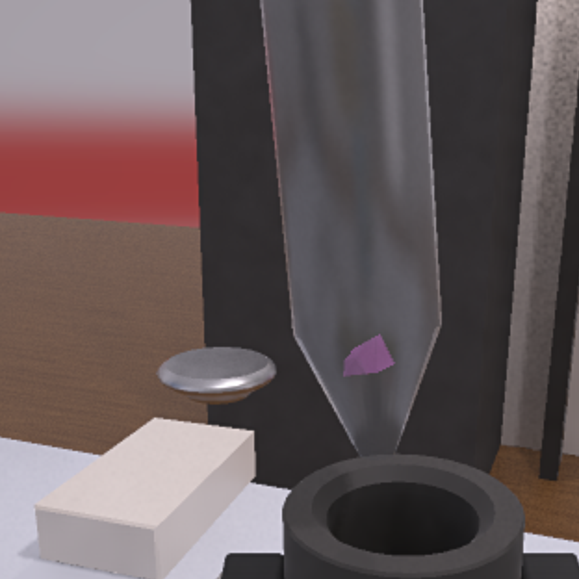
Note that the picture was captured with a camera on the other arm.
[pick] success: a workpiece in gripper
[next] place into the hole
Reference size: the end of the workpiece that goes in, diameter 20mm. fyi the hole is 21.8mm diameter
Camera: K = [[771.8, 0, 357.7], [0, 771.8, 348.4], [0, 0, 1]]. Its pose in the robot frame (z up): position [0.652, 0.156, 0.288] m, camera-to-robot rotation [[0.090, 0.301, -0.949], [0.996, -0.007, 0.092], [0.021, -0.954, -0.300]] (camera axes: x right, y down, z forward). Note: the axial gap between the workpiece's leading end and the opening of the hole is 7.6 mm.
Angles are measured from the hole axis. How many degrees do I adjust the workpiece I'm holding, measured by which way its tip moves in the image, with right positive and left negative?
-4.8°
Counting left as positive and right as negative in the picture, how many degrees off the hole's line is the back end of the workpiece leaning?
4.8°
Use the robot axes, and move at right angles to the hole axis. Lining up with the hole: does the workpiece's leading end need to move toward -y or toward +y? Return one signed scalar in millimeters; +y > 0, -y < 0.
3.5
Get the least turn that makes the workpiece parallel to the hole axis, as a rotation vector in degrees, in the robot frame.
[-4, 6, 0]
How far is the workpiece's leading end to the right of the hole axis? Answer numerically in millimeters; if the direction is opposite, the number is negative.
-3.7
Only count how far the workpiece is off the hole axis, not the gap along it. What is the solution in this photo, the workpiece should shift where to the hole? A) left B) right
B
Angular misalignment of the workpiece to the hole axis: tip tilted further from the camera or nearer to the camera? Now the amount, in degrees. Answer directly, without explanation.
5.8° nearer
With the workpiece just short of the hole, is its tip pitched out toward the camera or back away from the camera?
Out toward the camera
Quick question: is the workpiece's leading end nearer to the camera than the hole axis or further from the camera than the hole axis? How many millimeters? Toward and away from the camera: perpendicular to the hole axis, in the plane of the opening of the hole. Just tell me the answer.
0.7 mm further
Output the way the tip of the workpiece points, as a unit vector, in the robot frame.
[0.11, 0.09, -0.99]
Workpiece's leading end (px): x=377, y=453
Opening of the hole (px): x=402, y=505
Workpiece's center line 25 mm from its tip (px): x=363, y=275
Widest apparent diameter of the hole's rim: 154 px
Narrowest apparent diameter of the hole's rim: 77 px
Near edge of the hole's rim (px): x=403, y=547
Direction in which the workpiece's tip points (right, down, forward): [0.08, 0.98, 0.20]
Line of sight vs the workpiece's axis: 70.5°
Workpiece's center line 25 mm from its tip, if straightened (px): x=378, y=277
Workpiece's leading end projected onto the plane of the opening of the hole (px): x=376, y=502
